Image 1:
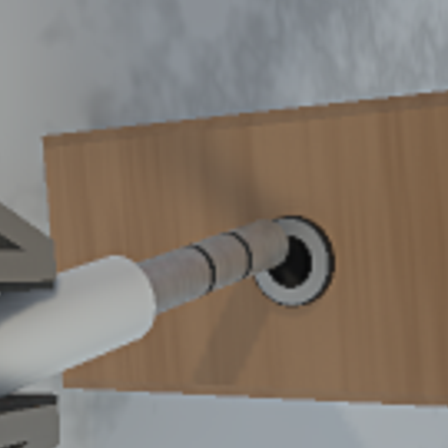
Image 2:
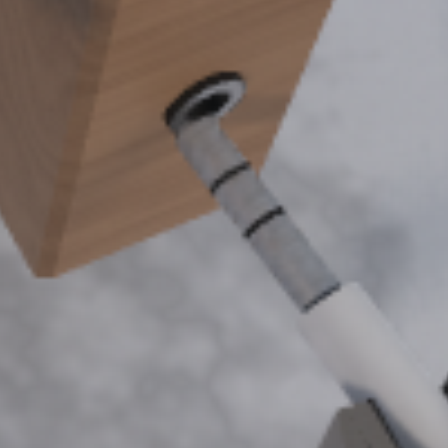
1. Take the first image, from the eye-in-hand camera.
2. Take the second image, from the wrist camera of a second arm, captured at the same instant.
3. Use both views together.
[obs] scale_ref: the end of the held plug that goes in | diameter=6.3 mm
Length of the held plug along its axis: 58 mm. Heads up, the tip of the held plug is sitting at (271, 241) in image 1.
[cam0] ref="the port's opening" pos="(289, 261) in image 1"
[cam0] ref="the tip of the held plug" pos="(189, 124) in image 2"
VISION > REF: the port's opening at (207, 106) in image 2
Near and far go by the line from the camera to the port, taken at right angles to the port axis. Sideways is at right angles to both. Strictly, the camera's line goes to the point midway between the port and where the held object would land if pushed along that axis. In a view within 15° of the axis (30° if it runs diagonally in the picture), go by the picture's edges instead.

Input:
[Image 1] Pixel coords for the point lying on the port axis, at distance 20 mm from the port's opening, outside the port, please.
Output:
(204, 278)
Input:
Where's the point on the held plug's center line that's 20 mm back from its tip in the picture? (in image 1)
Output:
(176, 277)
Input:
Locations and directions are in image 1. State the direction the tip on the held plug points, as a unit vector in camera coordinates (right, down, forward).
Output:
[0.63, -0.22, 0.75]
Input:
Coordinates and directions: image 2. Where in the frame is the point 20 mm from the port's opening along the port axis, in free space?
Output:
(285, 227)
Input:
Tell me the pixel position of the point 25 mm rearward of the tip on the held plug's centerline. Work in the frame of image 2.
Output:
(301, 273)
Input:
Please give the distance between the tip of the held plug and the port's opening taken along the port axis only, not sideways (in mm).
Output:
0 mm
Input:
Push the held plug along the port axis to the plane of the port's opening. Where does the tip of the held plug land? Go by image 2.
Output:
(187, 121)
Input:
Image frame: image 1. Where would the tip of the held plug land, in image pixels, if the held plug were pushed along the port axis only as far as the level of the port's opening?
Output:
(273, 240)
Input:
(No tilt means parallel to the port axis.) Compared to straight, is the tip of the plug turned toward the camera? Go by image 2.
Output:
Yes
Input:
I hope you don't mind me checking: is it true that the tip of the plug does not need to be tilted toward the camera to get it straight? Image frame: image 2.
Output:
Yes
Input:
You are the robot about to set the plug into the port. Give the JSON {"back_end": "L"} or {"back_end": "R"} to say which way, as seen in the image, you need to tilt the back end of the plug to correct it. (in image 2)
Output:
{"back_end": "L"}
